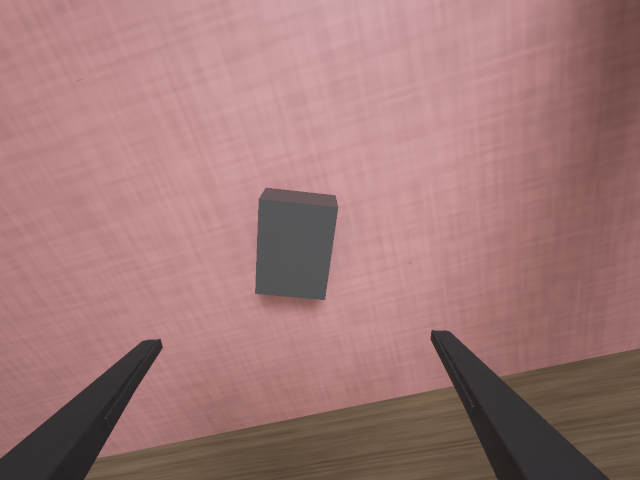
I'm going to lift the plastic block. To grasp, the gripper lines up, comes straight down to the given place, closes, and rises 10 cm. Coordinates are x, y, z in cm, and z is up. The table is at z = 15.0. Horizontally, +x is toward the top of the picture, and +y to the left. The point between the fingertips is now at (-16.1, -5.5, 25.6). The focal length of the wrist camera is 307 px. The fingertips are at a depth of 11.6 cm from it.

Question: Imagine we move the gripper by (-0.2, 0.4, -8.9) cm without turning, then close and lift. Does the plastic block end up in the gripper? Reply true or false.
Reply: true

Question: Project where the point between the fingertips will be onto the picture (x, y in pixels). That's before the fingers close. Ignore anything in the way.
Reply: (298, 246)

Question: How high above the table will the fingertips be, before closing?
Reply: 1.6 cm
